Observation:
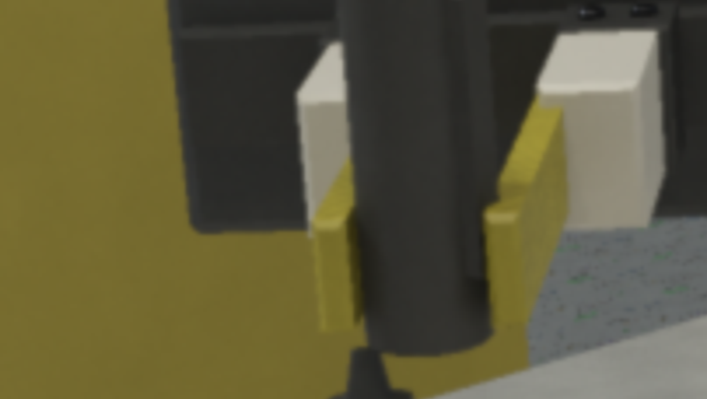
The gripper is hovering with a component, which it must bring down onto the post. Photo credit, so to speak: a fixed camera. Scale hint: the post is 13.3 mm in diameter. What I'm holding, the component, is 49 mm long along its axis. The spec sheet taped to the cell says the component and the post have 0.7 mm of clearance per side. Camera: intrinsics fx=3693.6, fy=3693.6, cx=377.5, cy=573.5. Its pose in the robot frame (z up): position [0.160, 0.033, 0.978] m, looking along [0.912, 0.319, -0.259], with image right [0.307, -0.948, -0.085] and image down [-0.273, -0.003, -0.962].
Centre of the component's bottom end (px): [430, 337]
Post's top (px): [365, 348]
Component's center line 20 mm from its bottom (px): [419, 193]
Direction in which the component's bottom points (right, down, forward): [0.08, 0.93, 0.37]
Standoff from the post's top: 1 mm
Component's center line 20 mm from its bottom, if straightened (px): [418, 190]
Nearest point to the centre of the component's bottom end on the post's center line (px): [364, 341]
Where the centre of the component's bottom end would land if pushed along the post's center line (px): [431, 345]
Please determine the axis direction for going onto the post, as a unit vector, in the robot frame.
[0.00, 0.00, -1.00]
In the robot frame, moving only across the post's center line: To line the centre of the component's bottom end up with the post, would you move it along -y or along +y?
+y
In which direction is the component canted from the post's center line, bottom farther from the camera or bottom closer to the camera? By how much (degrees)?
7° farther
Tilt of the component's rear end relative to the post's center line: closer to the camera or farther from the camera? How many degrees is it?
7° closer
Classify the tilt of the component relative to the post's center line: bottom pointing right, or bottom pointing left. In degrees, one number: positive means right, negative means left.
0
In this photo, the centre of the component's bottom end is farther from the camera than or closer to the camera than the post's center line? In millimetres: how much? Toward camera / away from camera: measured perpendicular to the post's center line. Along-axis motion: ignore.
Can't tell exactly from this view: probably between 9 mm closer and 1 mm farther. I'd look again from closer, or from another side.
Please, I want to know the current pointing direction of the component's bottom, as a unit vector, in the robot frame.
[0.11, 0.04, -0.99]
